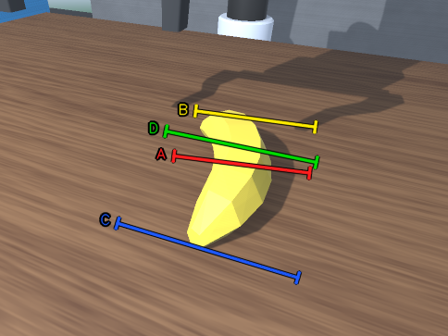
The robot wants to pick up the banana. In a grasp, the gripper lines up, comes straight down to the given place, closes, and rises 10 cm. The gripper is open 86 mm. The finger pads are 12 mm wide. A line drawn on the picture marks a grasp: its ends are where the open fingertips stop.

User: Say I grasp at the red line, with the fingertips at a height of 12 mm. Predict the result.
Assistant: It's held firmly, and lifts cleanly.
